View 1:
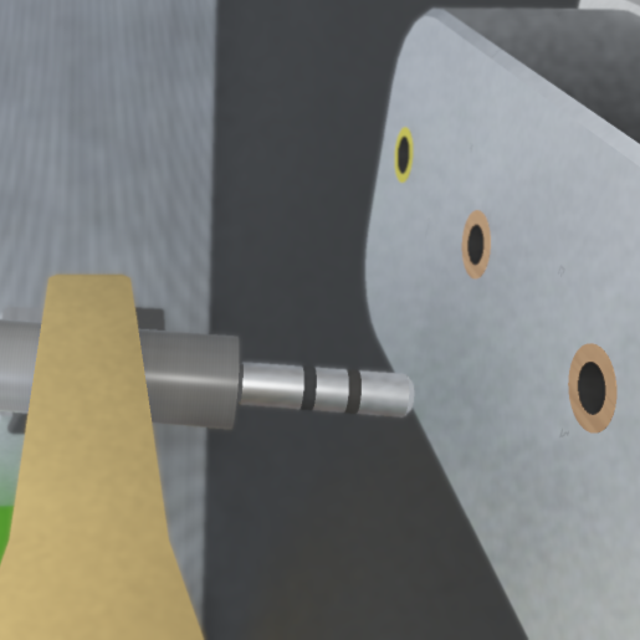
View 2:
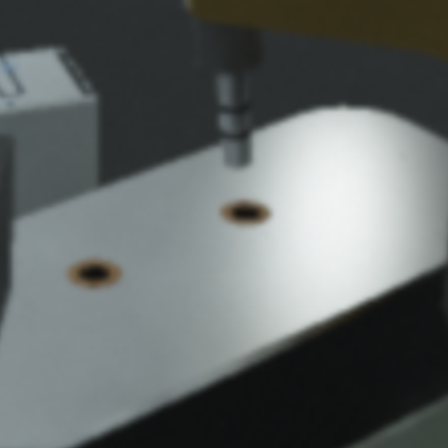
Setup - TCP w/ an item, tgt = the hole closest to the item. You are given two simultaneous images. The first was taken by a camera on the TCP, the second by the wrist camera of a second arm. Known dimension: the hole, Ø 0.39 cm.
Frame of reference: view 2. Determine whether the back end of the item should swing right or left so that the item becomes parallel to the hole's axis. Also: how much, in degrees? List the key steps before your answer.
Tip at (238, 164)
10 mm back along its center line: (233, 90)
If it were straight, that would be at (241, 87)
The difference has a component of 8.1 px left
At about 8.74 px/mm, that's 8.1 / 8.74 = 0.9 mm
Its back end leans asin(0.9 / 10) = 5° that way, so its tip points right
Answer: Right, 5°

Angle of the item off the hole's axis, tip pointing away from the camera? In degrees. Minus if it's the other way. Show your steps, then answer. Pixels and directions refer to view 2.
Tip at (238, 164)
10 mm back along its center line: (233, 90)
If it were straight, that would be at (241, 87)
The difference has a component of 2.3 px closer to the camera
At about 3.71 px/mm, that's 2.3 / 3.71 = 0.6 mm
Its back end leans asin(0.6 / 10) = 3° that way, so its tip points farther from the camera
Answer: +3

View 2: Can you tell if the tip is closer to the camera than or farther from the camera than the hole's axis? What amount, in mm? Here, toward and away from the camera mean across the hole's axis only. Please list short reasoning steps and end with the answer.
View 2: tip at (238, 164), hole at (245, 213)
View 1: tip at (410, 396), hole at (591, 388)
Let g be the gap along the axis, d the offset away from view 2's camera, and s the offset to the right in view 2
s ≈ -1.1 mm
In view 2 it looks 5.7 mm out along the axis: 0.87 g + 0.49 d = 5.7
In view 1 it looks 12.9 mm out along the axis: 0.88 g - 0.46 d - 0.11 s = 12.9
Solving: g = 10.7 mm, d = -7.3 mm
Answer: Closer, 7.3 mm
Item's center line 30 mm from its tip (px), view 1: (40, 367)
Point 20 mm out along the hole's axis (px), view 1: (316, 387)
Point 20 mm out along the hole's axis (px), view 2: (251, 66)
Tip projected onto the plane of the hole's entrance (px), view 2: (236, 243)
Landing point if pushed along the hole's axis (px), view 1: (542, 396)
